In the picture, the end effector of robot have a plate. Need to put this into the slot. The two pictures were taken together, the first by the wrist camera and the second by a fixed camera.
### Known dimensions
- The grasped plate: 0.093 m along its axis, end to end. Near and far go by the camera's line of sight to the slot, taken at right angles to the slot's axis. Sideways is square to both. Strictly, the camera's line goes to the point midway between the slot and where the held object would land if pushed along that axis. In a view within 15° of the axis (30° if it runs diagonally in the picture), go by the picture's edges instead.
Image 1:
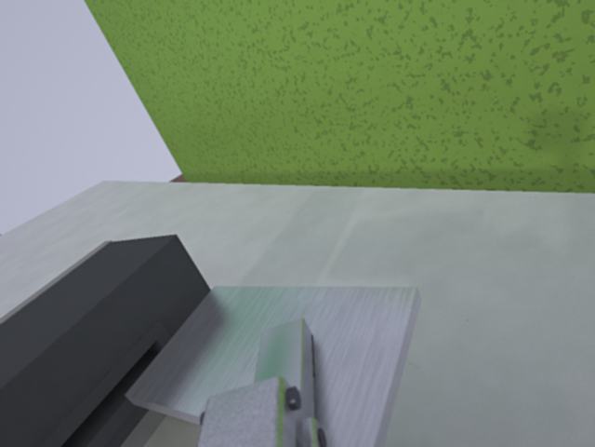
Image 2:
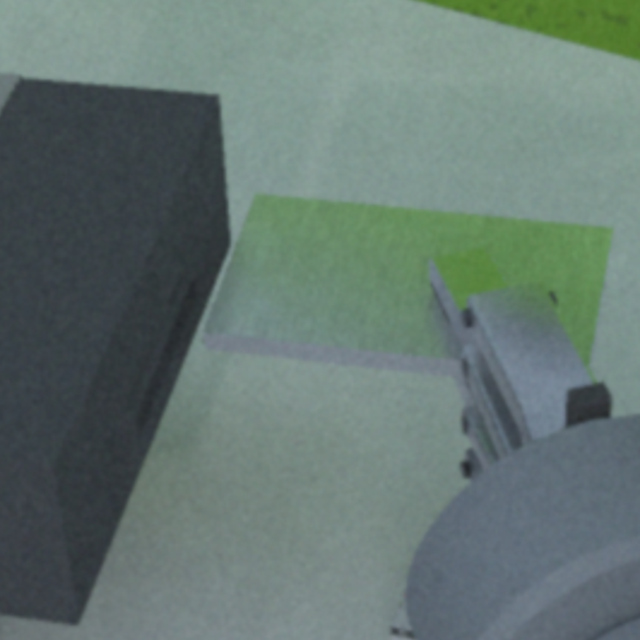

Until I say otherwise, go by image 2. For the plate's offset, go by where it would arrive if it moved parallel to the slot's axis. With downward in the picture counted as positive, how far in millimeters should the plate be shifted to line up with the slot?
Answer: +21.9 mm
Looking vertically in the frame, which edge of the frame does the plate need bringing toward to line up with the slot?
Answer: The bottom edge
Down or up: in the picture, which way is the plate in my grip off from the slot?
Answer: up
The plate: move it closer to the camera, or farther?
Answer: Closer
